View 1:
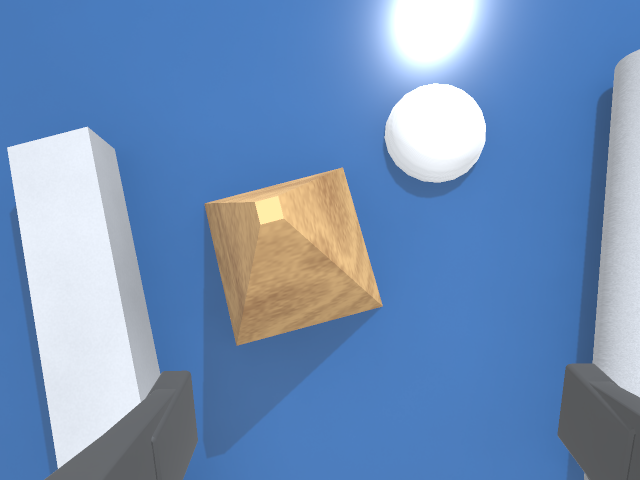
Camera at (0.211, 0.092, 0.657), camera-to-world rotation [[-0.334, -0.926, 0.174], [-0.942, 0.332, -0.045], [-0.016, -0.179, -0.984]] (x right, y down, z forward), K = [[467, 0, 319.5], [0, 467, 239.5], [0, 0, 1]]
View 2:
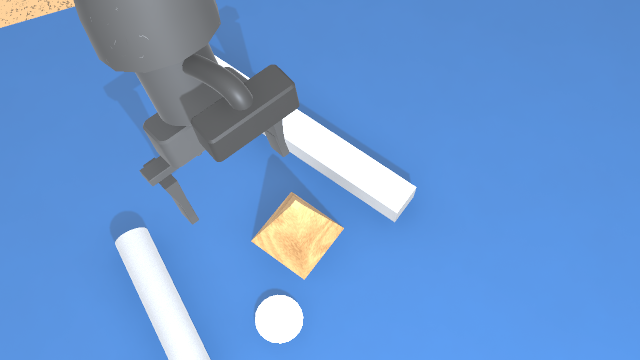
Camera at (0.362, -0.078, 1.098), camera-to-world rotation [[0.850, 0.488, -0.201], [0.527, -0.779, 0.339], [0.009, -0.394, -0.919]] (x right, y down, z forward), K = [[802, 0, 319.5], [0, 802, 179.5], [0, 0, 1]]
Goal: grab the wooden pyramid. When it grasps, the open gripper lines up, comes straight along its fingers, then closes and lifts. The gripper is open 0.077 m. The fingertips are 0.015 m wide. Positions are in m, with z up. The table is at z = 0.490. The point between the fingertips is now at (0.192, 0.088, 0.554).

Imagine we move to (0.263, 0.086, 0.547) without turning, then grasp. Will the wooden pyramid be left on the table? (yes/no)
yes

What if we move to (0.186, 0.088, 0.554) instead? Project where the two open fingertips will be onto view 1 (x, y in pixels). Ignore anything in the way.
(204, 438) and (573, 432)

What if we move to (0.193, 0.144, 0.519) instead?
(38, 452) and (312, 448)

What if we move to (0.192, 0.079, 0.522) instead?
(255, 376) and (531, 371)

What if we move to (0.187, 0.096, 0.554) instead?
(166, 446) and (536, 440)

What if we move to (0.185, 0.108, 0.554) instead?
(111, 473) and (483, 468)

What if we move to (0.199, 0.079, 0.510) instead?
(255, 350) and (507, 346)

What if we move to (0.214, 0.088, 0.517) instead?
(208, 311) and (467, 306)
